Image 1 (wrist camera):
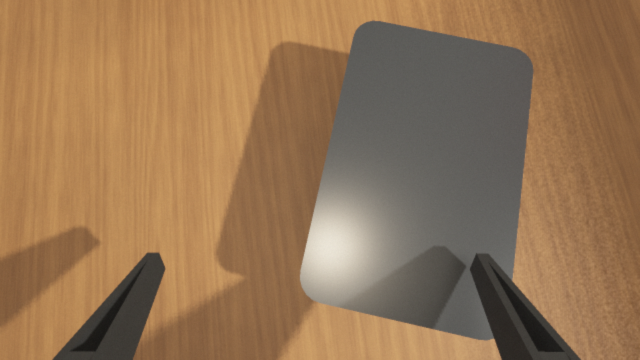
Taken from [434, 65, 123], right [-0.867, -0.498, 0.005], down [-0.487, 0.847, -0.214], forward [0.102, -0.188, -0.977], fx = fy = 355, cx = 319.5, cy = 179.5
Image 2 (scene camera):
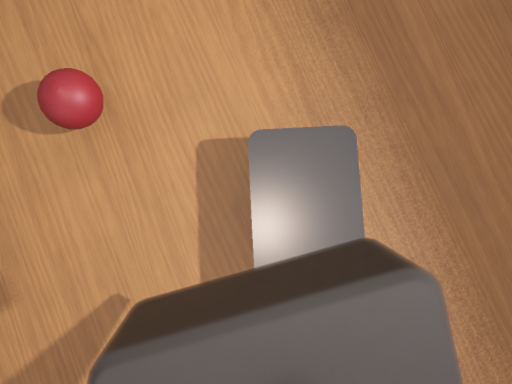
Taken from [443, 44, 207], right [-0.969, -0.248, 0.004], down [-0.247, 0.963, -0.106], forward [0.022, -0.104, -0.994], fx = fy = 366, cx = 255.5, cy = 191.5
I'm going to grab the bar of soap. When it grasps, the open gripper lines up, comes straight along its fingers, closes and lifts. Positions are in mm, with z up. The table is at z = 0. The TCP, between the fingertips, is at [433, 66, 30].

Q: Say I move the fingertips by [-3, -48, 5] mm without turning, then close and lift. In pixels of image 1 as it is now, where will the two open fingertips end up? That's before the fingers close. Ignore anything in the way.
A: [268, 104] and [566, 106]

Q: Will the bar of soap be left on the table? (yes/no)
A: yes

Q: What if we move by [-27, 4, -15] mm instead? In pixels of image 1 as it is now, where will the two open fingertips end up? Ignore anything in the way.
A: [253, 318] and [530, 319]

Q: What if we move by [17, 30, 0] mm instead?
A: [32, 336] and [357, 336]

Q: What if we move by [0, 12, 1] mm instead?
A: [132, 305] and [453, 306]

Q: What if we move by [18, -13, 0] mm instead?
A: [135, 184] and [432, 185]

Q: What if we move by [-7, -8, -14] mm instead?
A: [217, 247] and [485, 247]
